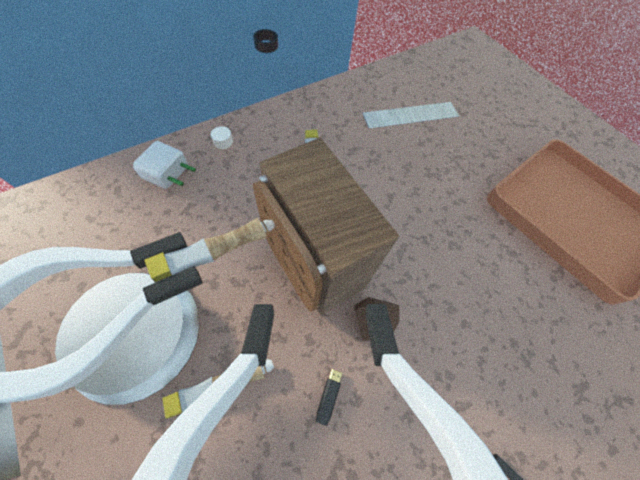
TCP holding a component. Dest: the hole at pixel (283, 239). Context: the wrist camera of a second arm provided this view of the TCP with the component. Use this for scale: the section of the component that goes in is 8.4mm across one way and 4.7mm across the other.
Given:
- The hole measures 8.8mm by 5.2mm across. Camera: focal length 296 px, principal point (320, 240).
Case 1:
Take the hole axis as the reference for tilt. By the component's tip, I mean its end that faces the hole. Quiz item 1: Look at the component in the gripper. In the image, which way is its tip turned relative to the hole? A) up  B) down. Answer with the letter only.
B
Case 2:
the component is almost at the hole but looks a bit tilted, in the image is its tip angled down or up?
its tip is angled down.
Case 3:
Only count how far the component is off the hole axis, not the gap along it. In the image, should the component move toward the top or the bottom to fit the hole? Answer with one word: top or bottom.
bottom
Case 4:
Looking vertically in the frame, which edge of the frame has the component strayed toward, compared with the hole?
The top edge
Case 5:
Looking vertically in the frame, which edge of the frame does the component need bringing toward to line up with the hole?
The bottom edge
